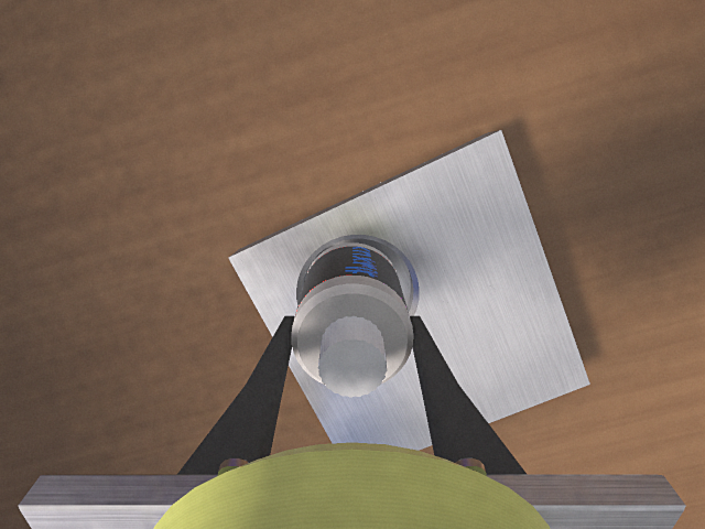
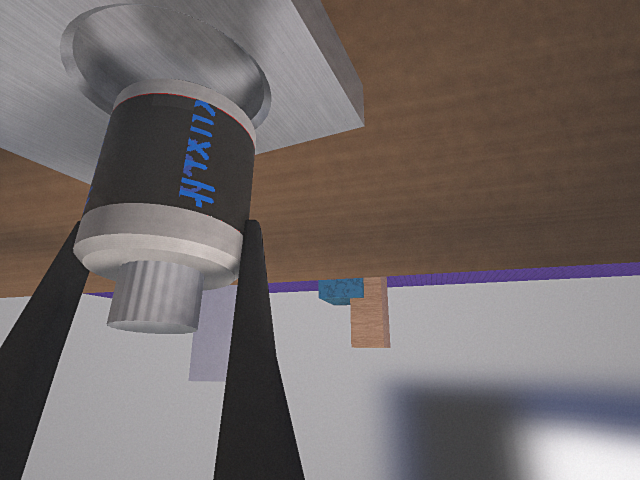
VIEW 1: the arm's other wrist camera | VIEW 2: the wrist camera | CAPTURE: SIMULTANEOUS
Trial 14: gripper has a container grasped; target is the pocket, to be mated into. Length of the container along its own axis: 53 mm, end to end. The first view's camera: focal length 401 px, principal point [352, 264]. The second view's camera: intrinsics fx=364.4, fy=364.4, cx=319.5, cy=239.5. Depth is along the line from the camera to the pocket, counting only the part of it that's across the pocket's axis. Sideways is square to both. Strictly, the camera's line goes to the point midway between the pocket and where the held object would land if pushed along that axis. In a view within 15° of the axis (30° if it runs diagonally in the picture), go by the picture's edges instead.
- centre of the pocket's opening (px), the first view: [357, 295]
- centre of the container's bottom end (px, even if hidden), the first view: [351, 285]
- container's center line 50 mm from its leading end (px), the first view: [352, 361]
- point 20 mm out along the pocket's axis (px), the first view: [358, 314]
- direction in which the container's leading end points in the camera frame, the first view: [0.00, -0.35, 0.94]
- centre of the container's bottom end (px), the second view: [189, 125]
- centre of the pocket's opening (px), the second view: [175, 90]
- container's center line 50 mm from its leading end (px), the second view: [156, 312]
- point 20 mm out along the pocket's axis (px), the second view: [165, 160]
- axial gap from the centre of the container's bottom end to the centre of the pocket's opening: 6.0 mm
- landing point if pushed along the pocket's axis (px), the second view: [192, 105]
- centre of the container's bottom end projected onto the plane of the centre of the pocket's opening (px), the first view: [352, 280]

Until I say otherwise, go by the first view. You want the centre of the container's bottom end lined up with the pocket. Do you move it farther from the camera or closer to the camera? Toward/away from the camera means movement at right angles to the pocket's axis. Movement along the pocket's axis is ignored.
farther

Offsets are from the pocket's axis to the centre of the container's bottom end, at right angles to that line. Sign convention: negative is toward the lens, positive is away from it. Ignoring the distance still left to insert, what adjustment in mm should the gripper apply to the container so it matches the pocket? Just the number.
6.0

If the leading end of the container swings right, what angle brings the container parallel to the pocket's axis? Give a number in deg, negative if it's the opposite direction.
0

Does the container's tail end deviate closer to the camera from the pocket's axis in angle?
no

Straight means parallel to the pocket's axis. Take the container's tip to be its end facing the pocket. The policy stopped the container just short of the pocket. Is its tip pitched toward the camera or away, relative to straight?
Its tip is pitched toward the camera.

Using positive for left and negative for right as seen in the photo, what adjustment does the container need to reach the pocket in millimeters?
-2.2 mm

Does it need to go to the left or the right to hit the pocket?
right

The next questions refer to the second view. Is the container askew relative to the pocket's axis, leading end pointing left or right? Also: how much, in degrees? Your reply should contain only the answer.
right, 2°

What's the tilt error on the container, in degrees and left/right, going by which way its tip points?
2° right
